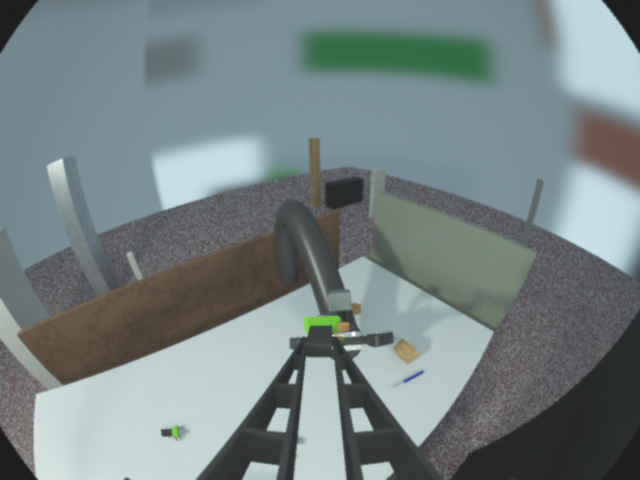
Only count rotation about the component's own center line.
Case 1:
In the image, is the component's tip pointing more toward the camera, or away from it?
Away
